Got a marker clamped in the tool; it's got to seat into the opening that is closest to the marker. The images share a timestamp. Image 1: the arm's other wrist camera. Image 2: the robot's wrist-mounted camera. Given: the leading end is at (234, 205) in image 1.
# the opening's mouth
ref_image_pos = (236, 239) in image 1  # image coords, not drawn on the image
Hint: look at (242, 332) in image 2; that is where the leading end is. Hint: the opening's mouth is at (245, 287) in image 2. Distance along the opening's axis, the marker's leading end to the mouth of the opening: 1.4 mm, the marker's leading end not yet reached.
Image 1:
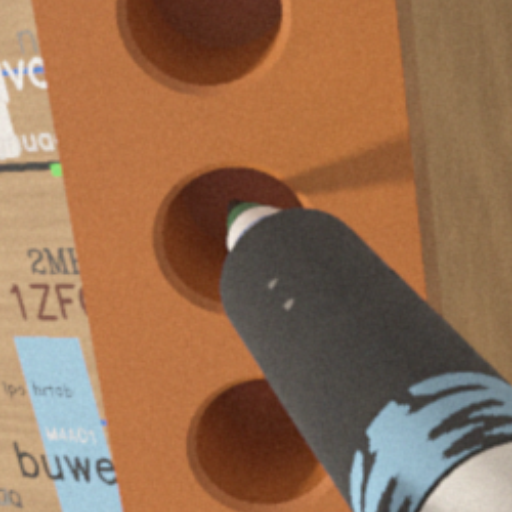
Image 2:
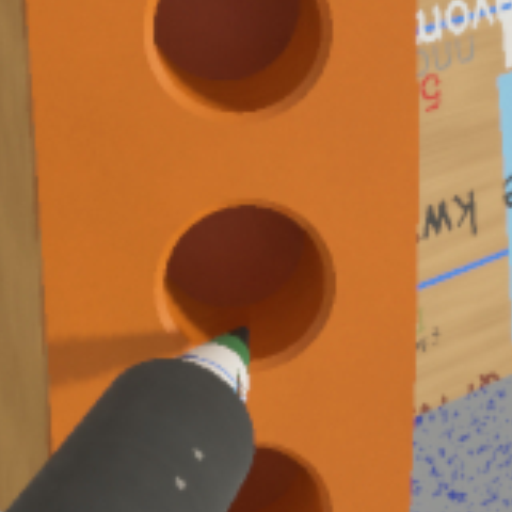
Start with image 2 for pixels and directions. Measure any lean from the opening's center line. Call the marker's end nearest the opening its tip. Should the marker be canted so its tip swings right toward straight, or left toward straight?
Left
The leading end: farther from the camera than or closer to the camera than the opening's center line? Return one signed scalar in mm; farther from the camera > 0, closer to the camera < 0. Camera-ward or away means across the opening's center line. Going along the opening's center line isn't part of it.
5.5
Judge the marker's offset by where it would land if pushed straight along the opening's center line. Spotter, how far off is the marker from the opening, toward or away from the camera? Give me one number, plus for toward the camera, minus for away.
-5.5 mm
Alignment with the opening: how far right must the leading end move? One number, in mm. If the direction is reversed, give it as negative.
1.9
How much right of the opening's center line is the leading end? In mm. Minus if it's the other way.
-1.9
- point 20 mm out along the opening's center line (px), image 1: (223, 293)
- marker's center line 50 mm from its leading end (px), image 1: (331, 324)
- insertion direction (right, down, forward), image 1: [-0.08, -0.29, 0.96]
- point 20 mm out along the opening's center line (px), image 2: (259, 337)
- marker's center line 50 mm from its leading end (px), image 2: (134, 494)
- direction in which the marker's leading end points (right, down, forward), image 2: [0.43, -0.32, 0.85]
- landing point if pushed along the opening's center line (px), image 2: (241, 329)
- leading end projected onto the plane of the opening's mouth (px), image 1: (235, 202)
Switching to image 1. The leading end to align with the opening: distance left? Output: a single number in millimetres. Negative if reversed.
-1.5
